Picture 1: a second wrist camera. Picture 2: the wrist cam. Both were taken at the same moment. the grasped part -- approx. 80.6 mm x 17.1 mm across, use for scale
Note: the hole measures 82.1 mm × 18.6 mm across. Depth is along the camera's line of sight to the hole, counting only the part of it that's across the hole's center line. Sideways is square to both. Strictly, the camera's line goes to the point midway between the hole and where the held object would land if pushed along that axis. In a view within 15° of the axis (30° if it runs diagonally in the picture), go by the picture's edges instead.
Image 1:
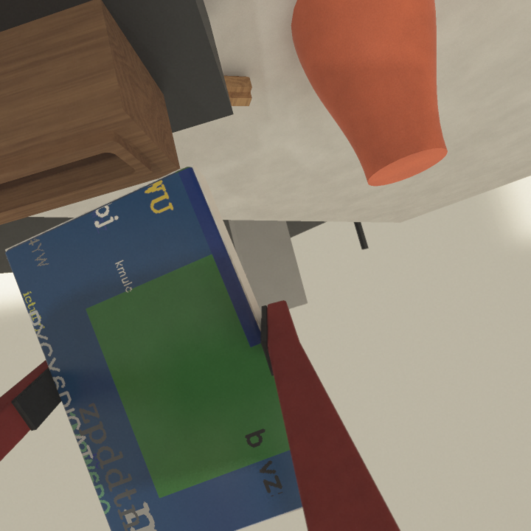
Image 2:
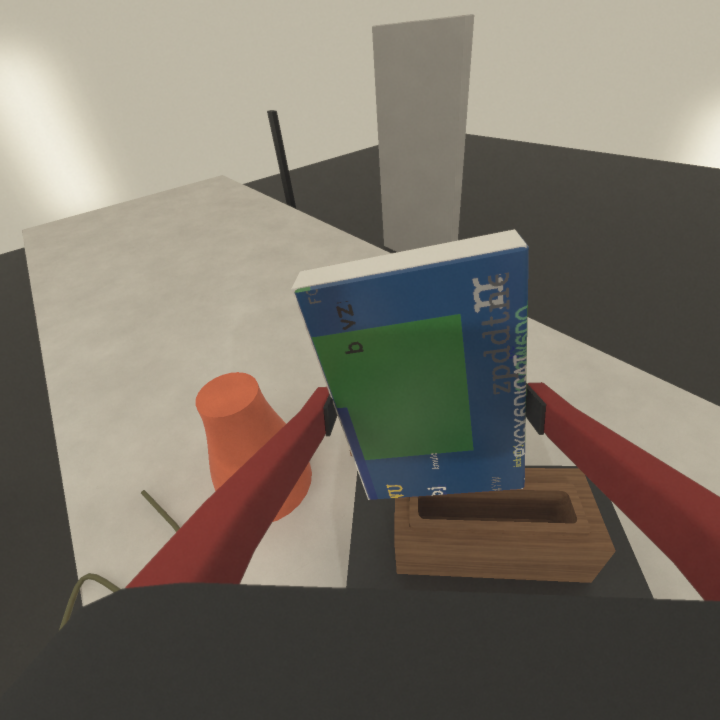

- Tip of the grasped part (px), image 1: (107, 212)
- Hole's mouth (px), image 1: (29, 190)
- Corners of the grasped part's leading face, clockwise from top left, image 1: (3, 250), (190, 163), (203, 176), (38, 252)
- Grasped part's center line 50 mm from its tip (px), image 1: (154, 328)
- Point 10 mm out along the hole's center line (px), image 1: (33, 214)
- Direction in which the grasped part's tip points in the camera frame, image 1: [-0.39, -0.92, 0.04]
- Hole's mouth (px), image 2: (493, 504)
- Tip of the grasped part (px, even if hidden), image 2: (442, 482)
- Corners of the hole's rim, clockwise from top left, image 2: (417, 487), (567, 490), (579, 523), (418, 518)
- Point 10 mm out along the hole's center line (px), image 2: (496, 495)
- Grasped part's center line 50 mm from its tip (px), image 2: (430, 415)
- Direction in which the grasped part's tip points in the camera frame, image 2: [0.23, 0.79, 0.56]
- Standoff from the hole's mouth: 0.0159 m
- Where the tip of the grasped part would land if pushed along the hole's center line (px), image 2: (441, 497)
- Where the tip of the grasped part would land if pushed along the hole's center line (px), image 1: (100, 175)

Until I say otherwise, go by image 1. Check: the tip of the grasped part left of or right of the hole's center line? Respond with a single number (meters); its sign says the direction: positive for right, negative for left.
0.0245

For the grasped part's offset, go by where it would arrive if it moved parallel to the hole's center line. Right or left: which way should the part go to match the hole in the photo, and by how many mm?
Left, 24.5 mm

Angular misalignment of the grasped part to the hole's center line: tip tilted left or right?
Left

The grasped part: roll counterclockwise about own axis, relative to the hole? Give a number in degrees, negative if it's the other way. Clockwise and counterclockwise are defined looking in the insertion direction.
1

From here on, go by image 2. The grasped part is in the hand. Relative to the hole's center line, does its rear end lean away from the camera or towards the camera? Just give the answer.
Away

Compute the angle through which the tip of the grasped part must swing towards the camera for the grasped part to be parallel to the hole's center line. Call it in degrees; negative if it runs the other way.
-2

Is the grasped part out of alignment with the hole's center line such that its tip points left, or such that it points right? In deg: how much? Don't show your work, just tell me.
Right, 9 degrees

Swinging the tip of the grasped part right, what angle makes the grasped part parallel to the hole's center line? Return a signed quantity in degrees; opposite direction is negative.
-9
